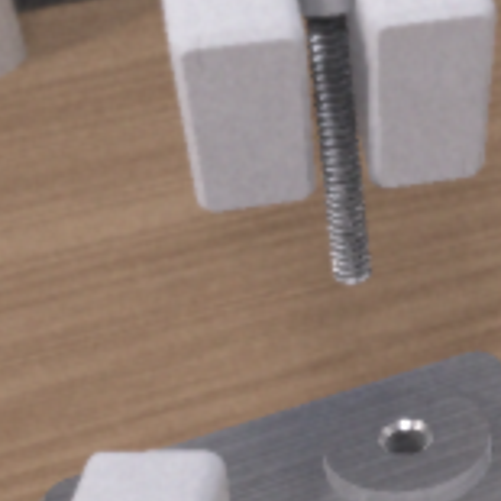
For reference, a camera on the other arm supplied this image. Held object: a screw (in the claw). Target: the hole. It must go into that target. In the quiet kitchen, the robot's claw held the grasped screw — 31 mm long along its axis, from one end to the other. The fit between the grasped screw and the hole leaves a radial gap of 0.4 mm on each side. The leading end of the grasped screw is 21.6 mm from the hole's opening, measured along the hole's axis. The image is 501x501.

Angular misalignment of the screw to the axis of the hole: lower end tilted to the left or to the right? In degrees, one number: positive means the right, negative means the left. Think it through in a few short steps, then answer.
Lower end at [352, 275]
20 mm back along its center line: [333, 88]
If it were straight, that would be at [325, 93]
The difference has a component of 8.1 px to the right
At about 10.67 px/mm, that's 8.1 / 10.67 = 0.8 mm
Its back end leans asin(0.8 / 20) = 2° that way, so its lower end points to the left
Answer: -2
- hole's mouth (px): [405, 437]
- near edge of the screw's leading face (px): [353, 284]
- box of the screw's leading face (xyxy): [334, 266, 371, 285]
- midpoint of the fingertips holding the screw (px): [341, 118]
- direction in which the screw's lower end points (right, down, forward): [0.05, 0.83, 0.55]
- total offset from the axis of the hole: 3.2 mm
